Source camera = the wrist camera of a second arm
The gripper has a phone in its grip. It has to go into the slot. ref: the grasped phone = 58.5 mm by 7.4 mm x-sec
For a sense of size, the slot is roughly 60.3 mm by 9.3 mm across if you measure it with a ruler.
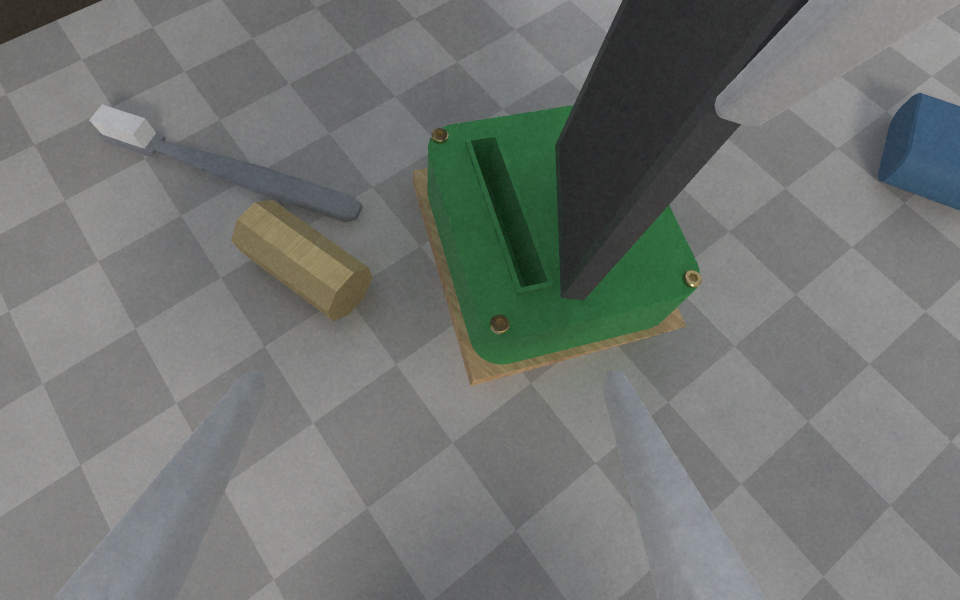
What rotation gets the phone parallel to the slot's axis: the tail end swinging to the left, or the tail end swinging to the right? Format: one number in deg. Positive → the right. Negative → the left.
-4

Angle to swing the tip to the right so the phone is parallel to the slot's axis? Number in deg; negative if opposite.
4

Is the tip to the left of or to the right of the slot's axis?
Right

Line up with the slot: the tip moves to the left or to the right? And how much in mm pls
21 mm left

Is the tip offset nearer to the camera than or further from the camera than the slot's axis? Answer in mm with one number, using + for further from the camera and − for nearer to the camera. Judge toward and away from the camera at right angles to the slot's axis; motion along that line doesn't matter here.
0

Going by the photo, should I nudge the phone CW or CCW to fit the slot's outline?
Nudge it 17° CCW.

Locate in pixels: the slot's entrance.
(507,207)

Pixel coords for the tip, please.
(567,219)

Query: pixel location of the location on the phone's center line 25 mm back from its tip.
(595,175)

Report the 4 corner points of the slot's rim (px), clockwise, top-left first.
(470,140), (495,136), (548,281), (521,287)

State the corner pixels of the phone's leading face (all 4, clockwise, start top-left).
(556,148), (572,150), (580,298), (562,297)

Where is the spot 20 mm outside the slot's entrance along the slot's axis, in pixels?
(516,171)

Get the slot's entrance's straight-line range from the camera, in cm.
19.4 cm

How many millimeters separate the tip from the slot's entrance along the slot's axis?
6 mm

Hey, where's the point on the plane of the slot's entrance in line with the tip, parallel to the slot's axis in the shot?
(564,227)

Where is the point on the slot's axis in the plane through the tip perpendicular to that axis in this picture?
(509,198)

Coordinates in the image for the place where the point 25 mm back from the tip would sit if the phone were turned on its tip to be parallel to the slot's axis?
(588,173)

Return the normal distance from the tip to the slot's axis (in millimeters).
21
